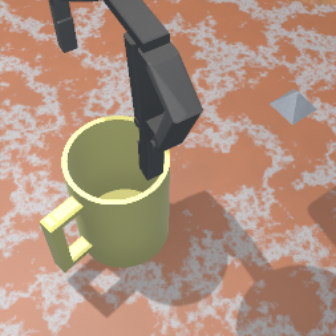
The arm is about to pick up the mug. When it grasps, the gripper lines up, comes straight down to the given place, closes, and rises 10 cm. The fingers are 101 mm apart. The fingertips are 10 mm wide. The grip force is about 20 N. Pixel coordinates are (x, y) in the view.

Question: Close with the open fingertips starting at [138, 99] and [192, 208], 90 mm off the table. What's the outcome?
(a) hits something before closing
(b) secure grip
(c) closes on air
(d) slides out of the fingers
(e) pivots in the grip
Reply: d
